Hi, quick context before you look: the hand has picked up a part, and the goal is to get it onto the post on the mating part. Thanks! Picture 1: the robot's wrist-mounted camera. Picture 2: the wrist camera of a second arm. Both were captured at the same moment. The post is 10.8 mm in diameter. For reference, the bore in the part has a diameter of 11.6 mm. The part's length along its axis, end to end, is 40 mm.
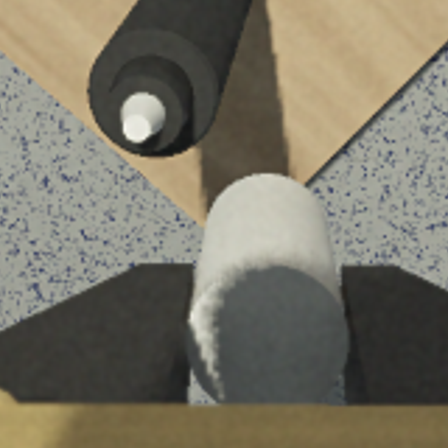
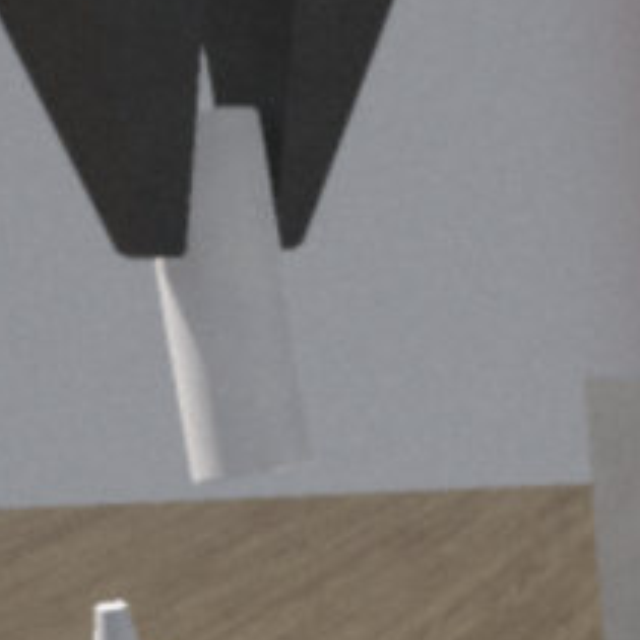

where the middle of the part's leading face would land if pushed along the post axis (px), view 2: [266, 578]
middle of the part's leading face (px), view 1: [266, 233]
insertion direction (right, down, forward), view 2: [0.10, 0.97, 0.20]
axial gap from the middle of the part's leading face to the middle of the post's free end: 12 mm
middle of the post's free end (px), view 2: [111, 606]
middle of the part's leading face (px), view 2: [254, 473]
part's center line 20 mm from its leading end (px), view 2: [225, 297]

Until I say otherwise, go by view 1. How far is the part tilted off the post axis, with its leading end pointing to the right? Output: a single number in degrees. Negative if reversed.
-0.8
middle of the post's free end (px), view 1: [136, 128]

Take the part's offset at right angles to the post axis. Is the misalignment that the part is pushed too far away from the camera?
Yes

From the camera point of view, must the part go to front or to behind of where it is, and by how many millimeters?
To front, 3 mm
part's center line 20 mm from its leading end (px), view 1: [267, 280]
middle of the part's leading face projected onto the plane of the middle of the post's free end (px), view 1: [271, 198]

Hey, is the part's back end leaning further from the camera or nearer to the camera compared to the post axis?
nearer
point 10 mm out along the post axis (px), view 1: [124, 153]
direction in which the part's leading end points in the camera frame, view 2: [0.16, 0.98, 0.08]
